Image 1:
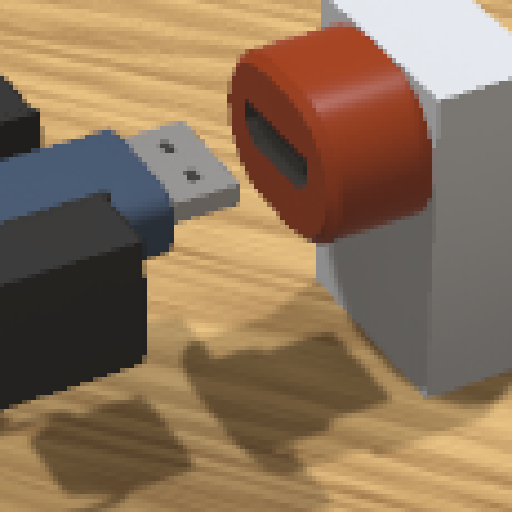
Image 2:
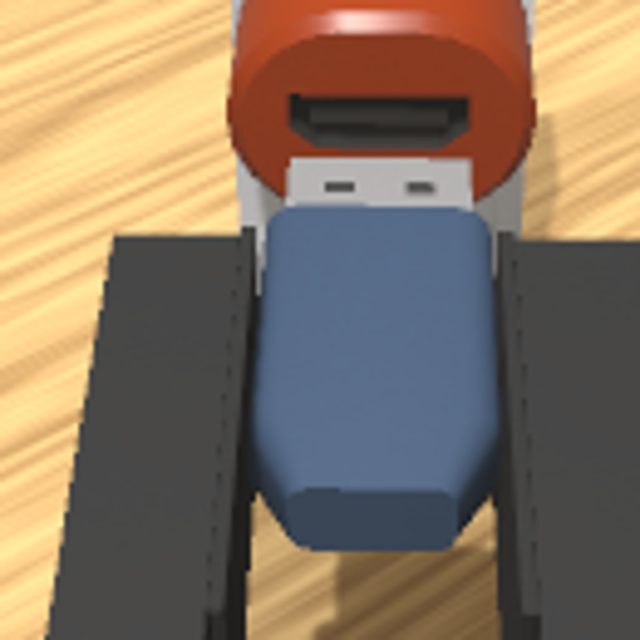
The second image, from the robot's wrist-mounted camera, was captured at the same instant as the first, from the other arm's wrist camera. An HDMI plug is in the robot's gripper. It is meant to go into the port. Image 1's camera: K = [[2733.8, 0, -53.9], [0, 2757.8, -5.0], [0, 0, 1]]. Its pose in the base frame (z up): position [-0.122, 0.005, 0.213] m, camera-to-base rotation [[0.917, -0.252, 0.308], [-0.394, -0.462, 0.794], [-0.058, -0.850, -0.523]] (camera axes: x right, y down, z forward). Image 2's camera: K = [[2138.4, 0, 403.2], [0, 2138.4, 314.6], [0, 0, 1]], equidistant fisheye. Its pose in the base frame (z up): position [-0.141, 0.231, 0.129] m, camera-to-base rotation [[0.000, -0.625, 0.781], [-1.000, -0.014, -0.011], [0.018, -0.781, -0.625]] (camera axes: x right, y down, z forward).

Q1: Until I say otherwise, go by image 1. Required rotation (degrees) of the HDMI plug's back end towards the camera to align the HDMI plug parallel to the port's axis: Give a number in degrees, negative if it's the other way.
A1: 0
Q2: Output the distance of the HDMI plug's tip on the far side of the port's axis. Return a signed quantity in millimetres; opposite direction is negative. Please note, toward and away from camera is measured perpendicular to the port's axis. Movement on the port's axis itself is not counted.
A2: 0
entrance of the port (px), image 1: [274, 147]
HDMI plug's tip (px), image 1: [213, 167]
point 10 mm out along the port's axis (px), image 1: [197, 171]
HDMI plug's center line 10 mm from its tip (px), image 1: [134, 191]
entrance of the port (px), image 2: [378, 122]
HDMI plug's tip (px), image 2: [379, 179]
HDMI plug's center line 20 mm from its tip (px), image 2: [376, 341]
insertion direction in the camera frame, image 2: [0.00, -0.62, 0.78]
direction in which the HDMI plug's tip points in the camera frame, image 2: [0.00, -0.63, 0.78]
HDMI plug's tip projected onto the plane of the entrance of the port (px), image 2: [380, 122]
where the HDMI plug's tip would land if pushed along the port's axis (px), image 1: [275, 147]
